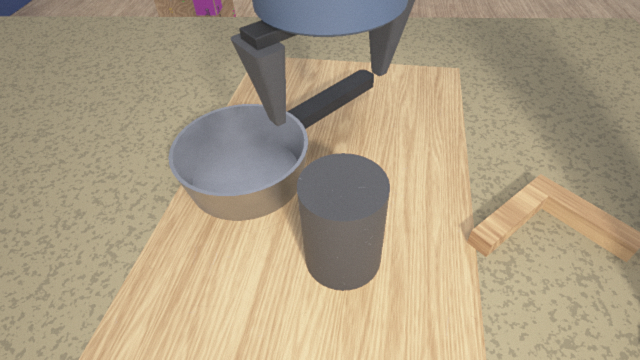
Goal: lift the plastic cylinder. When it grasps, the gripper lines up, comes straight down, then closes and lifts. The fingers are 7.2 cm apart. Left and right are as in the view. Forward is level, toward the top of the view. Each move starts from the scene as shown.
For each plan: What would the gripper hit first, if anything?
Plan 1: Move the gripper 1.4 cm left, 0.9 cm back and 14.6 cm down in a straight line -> The plastic cylinder
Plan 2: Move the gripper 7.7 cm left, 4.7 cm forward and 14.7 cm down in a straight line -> The pan
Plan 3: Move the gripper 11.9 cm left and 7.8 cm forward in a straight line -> Nothing
